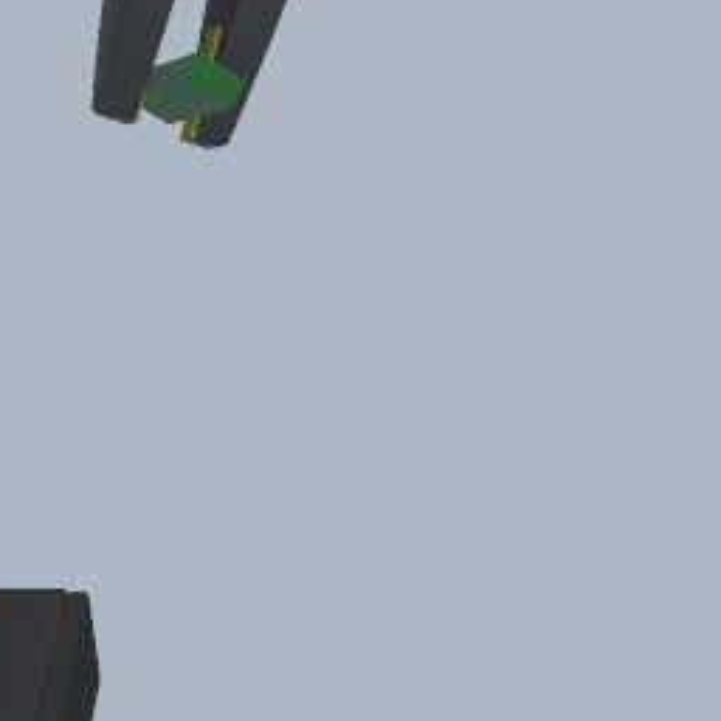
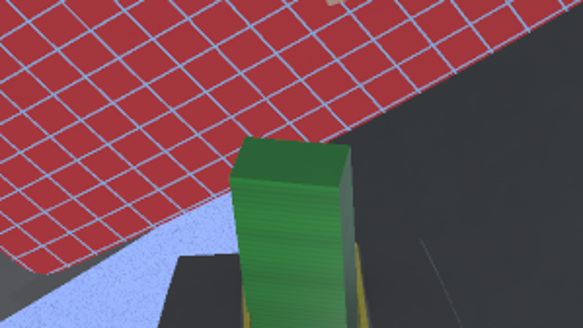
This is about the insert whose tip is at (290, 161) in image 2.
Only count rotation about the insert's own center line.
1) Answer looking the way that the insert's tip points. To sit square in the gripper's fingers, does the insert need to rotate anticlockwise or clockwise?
Clockwise

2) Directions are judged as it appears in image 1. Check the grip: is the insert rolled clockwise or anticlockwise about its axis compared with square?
Clockwise

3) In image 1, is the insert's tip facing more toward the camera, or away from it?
Toward

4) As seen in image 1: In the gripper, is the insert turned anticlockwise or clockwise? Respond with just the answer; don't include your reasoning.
Clockwise

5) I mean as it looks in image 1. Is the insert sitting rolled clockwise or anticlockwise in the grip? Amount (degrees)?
Clockwise, 15°
